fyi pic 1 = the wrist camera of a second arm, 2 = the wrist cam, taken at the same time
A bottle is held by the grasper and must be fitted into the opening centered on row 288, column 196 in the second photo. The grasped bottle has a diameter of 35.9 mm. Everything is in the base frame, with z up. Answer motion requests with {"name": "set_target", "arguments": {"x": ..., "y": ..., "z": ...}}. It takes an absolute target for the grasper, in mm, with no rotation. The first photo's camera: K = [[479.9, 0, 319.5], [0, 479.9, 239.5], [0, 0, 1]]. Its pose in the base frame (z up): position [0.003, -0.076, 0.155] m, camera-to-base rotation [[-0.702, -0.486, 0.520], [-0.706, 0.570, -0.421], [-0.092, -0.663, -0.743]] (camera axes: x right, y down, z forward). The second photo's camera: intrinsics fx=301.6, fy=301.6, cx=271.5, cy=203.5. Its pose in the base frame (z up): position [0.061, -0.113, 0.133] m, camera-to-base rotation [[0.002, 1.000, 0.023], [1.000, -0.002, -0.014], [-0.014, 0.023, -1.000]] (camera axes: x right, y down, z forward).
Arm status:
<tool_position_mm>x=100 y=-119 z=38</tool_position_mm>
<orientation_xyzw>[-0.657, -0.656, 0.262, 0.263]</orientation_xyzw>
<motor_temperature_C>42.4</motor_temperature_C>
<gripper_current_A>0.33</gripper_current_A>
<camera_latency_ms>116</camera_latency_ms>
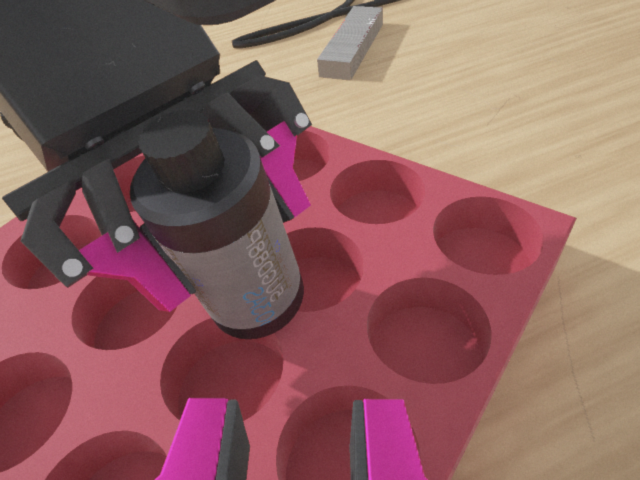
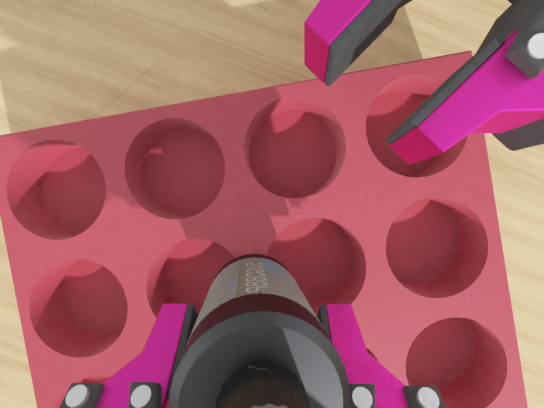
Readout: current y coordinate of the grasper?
-119
